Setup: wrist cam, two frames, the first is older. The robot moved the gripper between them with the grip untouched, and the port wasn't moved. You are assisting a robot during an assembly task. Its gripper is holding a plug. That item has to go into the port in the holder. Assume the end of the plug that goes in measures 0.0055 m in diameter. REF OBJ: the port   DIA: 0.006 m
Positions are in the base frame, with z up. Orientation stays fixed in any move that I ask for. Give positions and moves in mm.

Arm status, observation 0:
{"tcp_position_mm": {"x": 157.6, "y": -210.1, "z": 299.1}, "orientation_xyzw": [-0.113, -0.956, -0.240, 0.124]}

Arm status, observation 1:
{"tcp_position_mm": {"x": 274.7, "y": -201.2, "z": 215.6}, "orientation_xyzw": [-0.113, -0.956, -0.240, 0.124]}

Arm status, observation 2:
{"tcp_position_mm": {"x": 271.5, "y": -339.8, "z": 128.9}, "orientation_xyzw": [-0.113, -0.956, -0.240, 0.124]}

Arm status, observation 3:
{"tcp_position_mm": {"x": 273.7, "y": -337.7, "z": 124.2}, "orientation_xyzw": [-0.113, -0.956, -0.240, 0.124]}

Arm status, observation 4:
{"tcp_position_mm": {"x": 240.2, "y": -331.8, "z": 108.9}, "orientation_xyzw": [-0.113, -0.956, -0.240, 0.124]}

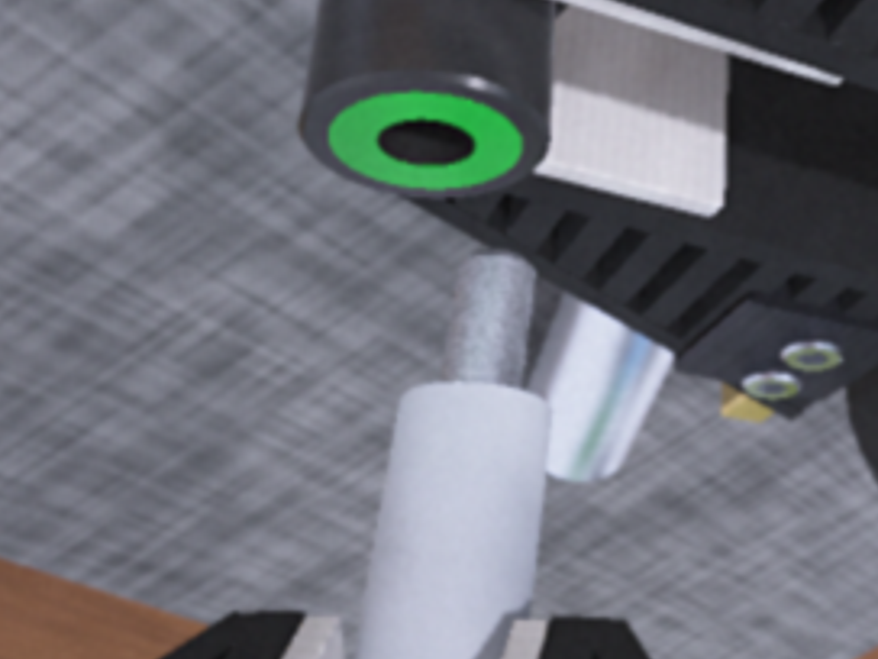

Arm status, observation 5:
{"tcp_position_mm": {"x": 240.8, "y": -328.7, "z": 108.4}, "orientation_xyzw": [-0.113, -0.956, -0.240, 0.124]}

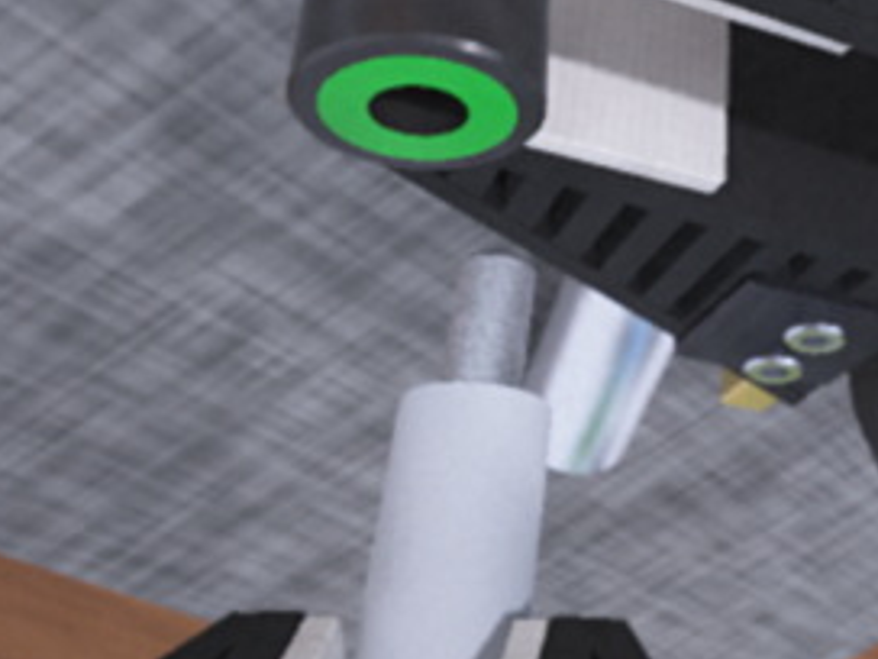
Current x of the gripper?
240.8

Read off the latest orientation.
[-0.113, -0.956, -0.240, 0.124]

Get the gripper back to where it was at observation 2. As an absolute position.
{"x": 271.5, "y": -339.8, "z": 128.9}
